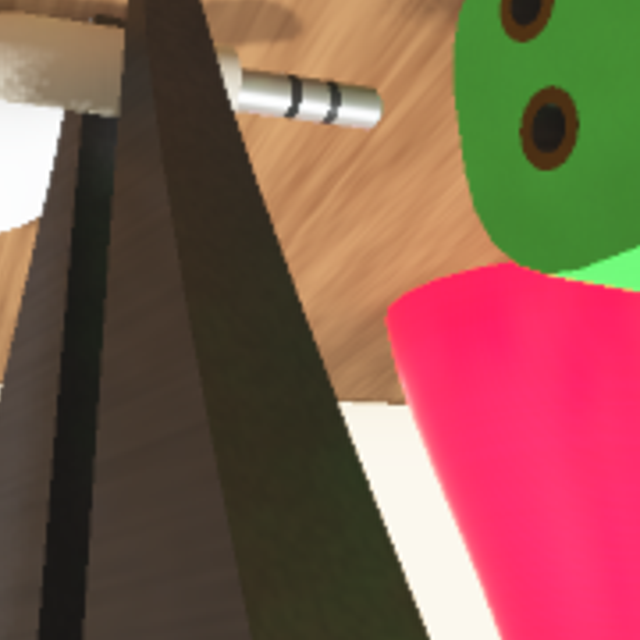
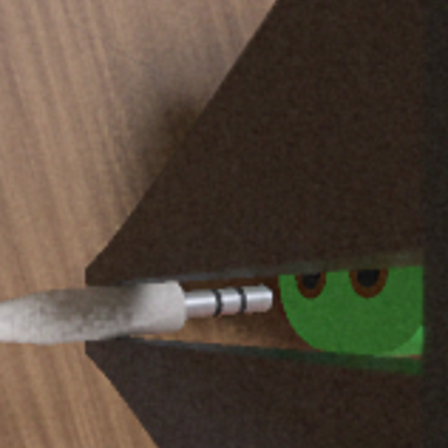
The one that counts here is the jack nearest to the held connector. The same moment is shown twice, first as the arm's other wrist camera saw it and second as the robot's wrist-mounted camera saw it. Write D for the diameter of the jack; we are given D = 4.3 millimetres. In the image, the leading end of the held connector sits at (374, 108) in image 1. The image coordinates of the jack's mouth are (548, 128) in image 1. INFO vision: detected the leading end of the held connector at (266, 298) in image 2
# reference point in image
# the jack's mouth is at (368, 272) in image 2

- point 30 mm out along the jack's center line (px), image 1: (244, 58)
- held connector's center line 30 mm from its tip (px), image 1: (33, 60)
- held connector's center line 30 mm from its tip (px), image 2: (56, 316)
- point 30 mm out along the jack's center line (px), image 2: (165, 269)
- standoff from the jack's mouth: 15.3 mm
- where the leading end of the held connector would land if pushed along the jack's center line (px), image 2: (367, 298)
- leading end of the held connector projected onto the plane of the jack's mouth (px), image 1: (520, 141)
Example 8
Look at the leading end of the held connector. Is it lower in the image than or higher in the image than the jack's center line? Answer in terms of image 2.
lower
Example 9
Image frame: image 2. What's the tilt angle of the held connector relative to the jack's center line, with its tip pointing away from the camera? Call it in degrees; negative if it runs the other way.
2
